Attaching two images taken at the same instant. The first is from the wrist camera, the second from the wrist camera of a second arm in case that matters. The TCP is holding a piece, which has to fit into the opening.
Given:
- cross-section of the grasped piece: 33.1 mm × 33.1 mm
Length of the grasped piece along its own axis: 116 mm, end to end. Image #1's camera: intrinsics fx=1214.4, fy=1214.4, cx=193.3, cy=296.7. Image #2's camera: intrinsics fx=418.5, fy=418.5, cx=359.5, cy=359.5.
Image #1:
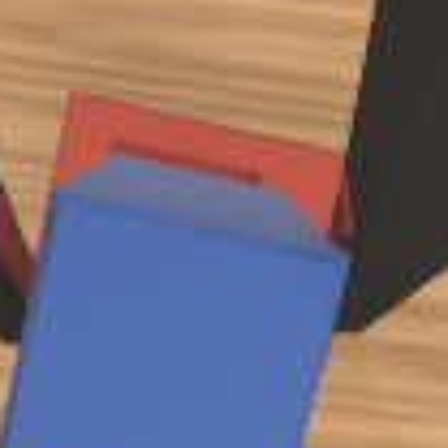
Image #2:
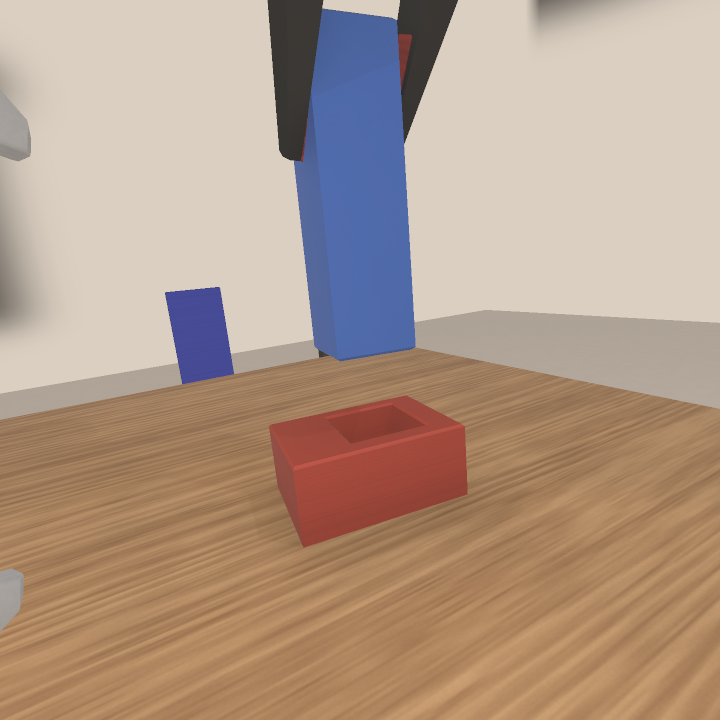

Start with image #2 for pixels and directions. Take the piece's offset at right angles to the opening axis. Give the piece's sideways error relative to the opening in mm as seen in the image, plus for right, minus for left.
-2.1 mm

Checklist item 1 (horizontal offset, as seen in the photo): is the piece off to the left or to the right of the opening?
Left
